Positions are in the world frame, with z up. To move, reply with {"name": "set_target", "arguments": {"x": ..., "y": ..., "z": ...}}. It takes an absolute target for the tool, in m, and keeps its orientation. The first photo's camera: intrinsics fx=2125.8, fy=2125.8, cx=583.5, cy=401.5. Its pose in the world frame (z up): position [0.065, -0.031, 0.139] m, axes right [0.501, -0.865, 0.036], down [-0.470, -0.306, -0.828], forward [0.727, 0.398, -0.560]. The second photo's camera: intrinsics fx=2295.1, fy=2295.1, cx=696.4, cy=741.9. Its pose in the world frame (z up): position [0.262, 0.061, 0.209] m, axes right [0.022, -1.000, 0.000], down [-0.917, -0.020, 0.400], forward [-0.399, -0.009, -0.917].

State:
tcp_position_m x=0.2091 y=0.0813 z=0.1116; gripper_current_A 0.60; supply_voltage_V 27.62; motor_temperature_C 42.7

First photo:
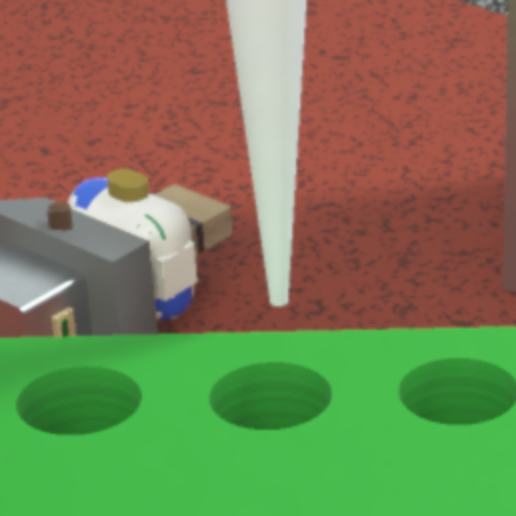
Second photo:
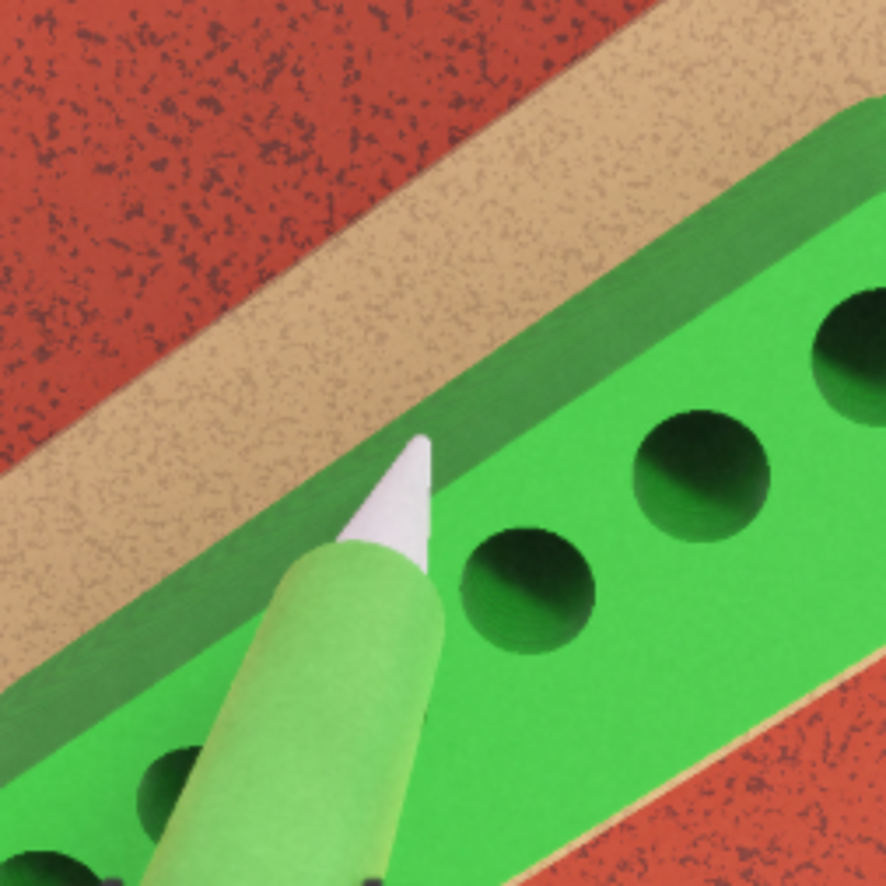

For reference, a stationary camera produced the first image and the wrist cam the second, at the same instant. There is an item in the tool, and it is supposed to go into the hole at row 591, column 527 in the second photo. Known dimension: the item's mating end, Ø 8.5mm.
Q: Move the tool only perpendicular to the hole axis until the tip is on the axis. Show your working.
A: Now at x=0.2091 y=0.0813 z=0.1116
Move by x=-0.0128 y=-0.0086 z=0.0000
x: 0.2091 - 0.0128 = 0.1963
y: 0.0813 - 0.0086 = 0.0727
z: 0.1116 + 0.0000 = 0.1116
Final answer: {"name": "set_target", "arguments": {"x": 0.1963, "y": 0.0727, "z": 0.1116}}
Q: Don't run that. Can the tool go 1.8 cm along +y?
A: {"name": "set_target", "arguments": {"x": 0.2091, "y": 0.0993, "z": 0.1116}}
